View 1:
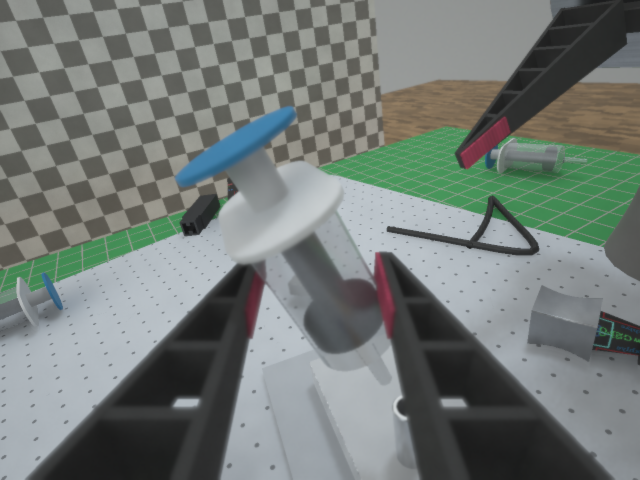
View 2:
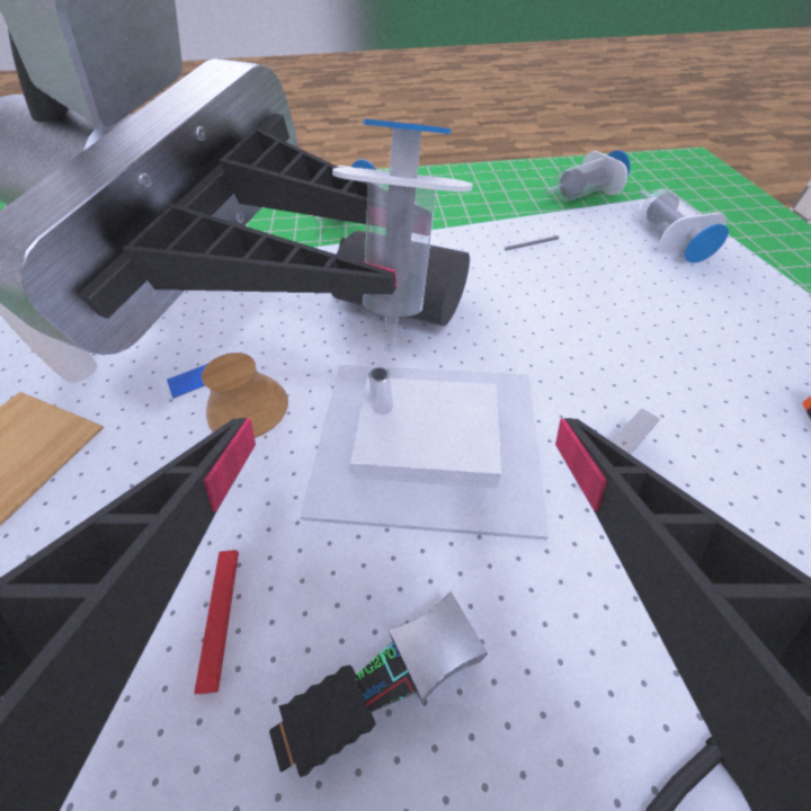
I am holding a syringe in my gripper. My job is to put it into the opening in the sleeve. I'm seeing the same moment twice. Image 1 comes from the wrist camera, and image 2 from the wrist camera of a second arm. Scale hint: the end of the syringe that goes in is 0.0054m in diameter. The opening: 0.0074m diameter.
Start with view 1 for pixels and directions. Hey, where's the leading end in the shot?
x=385, y=379
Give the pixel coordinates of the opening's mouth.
x=408, y=406
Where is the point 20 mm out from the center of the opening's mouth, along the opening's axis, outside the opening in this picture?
x=405, y=358
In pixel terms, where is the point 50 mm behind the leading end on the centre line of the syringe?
x=304, y=253
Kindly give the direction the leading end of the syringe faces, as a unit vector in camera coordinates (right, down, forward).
[0.46, 0.77, 0.44]
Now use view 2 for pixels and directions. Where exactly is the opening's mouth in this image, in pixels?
x=379, y=373
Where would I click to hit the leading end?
x=389, y=350
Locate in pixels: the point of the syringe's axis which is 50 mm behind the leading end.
x=399, y=225
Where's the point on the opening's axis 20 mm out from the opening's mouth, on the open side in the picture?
x=375, y=340
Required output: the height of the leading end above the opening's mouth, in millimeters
10.0 mm
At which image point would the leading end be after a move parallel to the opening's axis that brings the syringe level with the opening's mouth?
x=390, y=366
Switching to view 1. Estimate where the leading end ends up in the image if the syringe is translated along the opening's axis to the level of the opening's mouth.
x=387, y=401
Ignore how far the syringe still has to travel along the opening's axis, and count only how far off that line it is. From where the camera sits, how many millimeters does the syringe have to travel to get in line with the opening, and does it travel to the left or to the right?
6.3 mm, to the right
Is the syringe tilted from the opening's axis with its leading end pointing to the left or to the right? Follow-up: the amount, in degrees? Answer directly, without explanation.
Right, 19.0°
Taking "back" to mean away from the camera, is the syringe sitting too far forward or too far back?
too far back
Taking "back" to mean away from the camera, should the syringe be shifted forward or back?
forward
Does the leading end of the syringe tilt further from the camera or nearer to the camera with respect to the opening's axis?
Further
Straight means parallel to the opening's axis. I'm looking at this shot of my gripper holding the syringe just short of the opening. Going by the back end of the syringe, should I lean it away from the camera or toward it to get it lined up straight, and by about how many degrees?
Away from the camera, 3.4°
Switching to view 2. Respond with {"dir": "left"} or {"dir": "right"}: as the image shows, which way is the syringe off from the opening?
{"dir": "right"}
